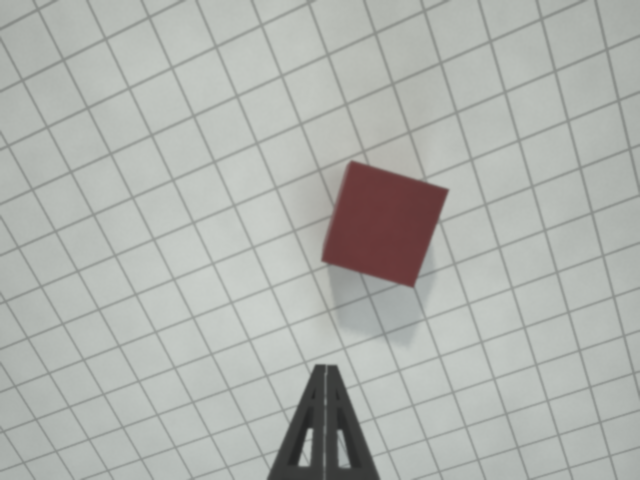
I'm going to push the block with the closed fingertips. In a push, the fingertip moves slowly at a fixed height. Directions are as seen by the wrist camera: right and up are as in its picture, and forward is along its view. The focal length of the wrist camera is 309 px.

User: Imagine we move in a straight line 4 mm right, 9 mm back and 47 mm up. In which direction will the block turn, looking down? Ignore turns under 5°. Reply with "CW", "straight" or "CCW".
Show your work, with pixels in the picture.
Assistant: The push goes from (326, 369) to (339, 245).
In the picture, it goes mostly up.
The center of mass is at (376, 221).
The push's line passes left of the center of mass.
Pushing up, left of the center of mass, turns it clockwise.
Answer: CW
